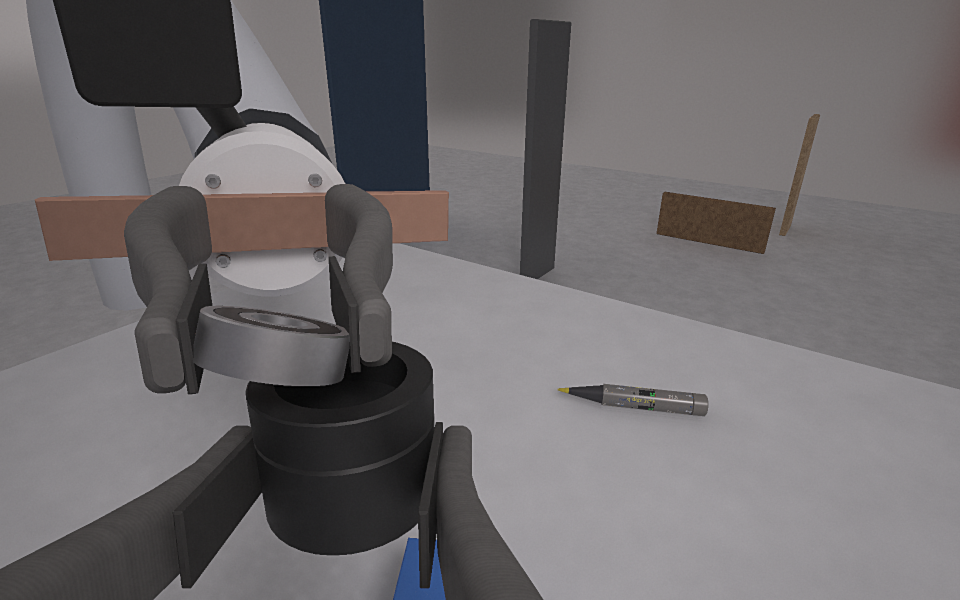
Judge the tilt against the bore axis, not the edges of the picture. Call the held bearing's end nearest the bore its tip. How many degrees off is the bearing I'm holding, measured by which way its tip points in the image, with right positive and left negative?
-17°
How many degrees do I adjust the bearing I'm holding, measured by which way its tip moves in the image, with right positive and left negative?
17°
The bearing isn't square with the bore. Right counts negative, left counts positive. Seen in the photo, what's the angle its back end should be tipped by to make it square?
17°
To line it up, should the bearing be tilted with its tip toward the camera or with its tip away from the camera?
Tilt it 13° with its tip away from the camera.
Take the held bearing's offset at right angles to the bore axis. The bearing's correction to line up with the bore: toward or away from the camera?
Away
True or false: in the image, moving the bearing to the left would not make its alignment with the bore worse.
False
